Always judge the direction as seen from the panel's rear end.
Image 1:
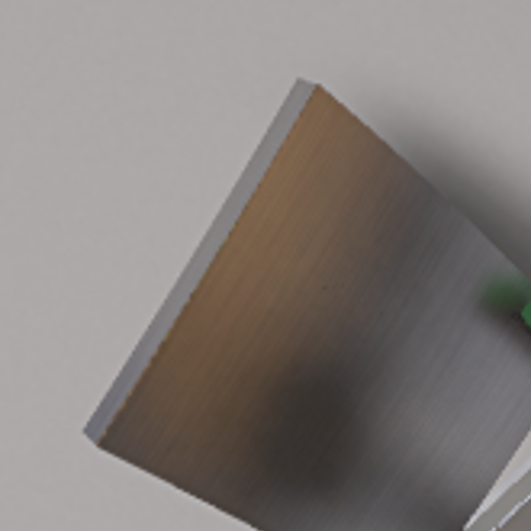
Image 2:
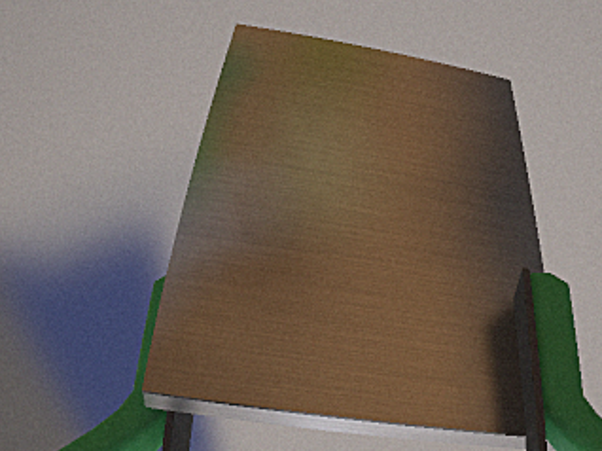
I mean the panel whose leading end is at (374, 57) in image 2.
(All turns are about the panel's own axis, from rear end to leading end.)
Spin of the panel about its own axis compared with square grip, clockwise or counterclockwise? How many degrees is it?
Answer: 15 deg clockwise
